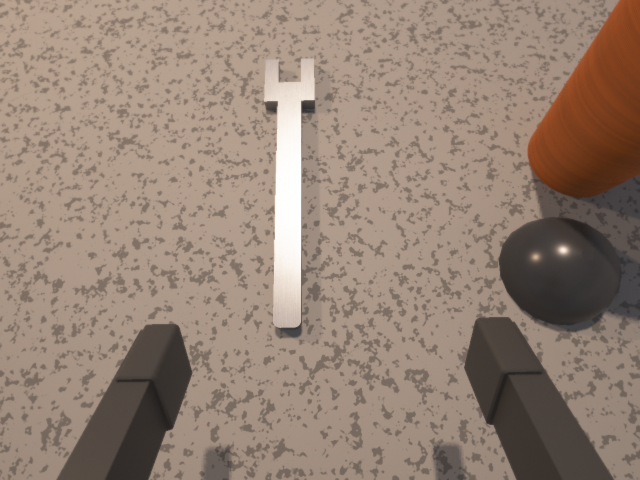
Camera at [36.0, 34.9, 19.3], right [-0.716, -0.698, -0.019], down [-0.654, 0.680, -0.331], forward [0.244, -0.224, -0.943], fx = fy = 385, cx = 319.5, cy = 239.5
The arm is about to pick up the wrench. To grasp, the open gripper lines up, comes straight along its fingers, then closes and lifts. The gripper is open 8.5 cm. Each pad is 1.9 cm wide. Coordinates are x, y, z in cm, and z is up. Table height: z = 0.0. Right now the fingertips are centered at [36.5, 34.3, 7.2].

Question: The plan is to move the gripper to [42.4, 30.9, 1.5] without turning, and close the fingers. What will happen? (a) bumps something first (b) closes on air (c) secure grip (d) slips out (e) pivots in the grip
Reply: d

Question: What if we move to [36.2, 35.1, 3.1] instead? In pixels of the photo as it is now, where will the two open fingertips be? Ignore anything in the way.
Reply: [213, 376] and [428, 372]

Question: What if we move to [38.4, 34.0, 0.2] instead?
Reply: [217, 325] and [391, 322]

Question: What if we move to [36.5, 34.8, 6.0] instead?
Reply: [187, 363] and [446, 358]

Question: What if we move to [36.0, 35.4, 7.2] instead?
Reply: [167, 389] and [458, 384]
